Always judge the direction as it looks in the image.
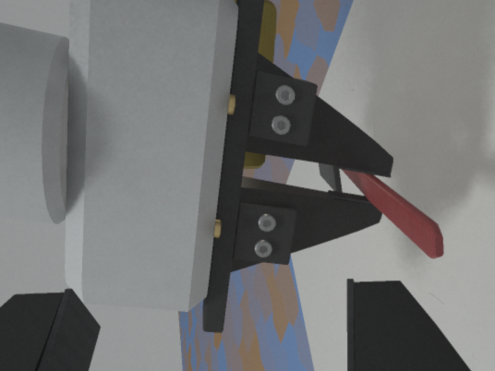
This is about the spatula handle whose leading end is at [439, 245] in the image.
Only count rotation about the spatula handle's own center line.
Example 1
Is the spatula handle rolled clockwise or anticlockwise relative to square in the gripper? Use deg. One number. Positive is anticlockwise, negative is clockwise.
18

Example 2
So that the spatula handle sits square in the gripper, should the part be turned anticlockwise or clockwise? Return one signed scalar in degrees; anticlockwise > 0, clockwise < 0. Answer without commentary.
-18
